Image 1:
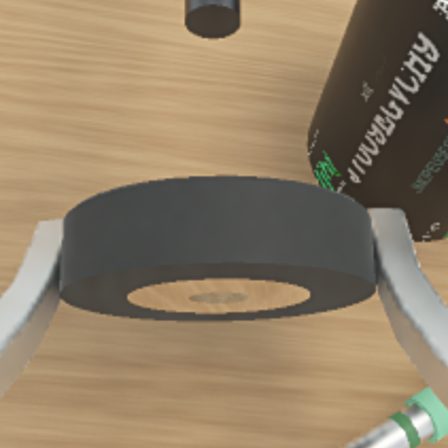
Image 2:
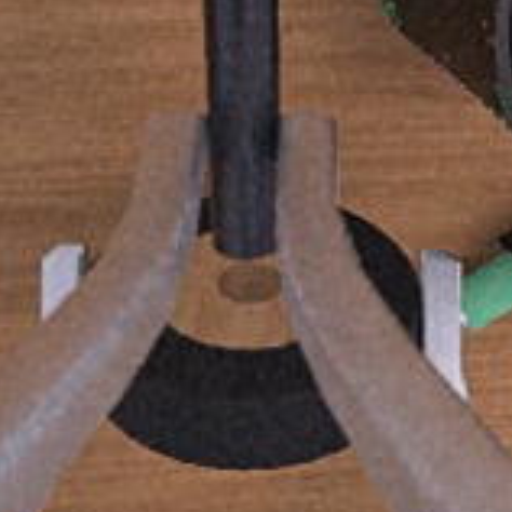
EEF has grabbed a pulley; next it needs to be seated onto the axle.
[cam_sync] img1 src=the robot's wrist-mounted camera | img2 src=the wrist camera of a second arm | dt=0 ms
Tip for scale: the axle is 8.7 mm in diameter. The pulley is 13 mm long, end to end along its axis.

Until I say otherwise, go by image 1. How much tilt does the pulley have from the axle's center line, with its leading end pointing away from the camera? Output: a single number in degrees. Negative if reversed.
-4
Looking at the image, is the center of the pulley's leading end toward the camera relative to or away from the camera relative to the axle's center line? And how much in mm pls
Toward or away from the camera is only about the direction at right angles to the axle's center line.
away, 26 mm
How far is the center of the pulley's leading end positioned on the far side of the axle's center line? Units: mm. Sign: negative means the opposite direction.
26
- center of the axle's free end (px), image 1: [213, 22]
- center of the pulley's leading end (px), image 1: [218, 225]
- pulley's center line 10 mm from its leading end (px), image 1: [219, 281]
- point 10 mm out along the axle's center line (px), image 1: [213, 79]
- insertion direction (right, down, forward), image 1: [-0.03, -0.93, 0.36]
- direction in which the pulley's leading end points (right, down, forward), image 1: [-0.02, -0.96, 0.28]
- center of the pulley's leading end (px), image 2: [250, 282]
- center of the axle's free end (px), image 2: [247, 241]
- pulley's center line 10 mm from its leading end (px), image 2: [251, 332]
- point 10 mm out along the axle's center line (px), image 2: [248, 307]
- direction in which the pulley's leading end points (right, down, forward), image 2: [0.01, -0.87, -0.50]
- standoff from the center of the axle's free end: 23 mm
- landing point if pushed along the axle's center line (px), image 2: [247, 148]
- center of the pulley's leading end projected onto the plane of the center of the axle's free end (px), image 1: [216, 107]
